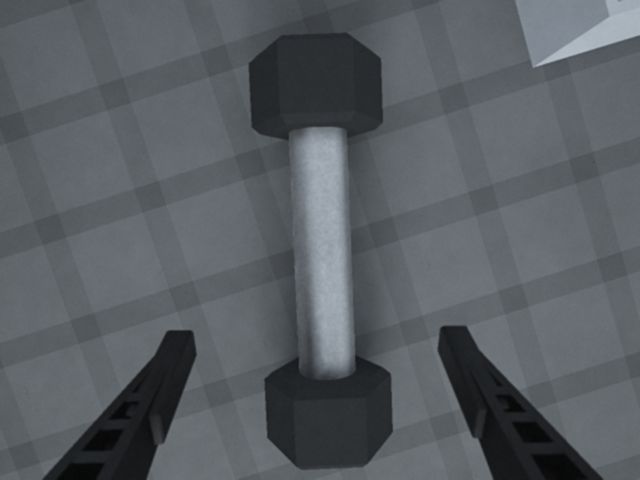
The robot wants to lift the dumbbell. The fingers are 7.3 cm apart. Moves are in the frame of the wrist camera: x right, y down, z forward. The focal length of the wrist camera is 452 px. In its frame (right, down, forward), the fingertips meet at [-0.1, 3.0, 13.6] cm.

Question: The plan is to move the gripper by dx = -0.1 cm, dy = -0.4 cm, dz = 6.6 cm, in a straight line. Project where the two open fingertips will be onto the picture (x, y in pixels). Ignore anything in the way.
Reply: [234, 299] and [398, 297]

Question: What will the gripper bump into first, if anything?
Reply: Nothing

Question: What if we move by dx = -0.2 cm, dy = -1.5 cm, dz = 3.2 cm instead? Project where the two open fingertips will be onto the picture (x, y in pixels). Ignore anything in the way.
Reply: [213, 283] and [409, 280]

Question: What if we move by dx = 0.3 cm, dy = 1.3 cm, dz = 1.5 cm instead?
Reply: [216, 371] and [435, 367]

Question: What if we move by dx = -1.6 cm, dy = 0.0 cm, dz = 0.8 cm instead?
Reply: [152, 337] and [381, 333]

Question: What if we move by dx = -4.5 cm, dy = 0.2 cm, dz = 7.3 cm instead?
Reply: [142, 311] and [300, 309]

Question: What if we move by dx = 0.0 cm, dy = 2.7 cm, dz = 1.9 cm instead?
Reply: [210, 410] and [423, 406]

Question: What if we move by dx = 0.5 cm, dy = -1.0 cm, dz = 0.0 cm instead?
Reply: [212, 308] and [454, 304]
